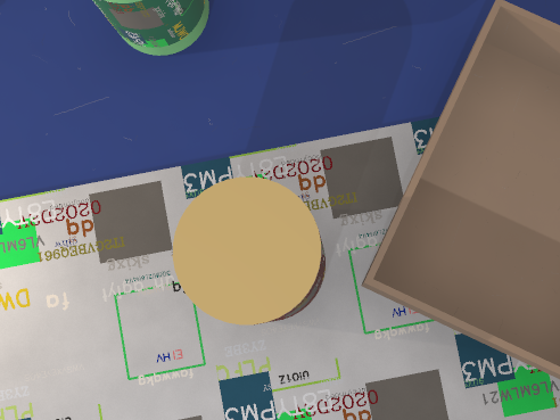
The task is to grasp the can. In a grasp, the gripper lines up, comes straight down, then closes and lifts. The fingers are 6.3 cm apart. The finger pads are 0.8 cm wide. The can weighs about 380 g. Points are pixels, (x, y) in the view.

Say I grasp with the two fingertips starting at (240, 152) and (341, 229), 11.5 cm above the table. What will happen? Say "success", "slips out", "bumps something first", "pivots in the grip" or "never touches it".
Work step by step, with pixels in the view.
Way in: clear.
Between the pads: nothing. They close 0.5 cm short of it.
Answer: never touches it
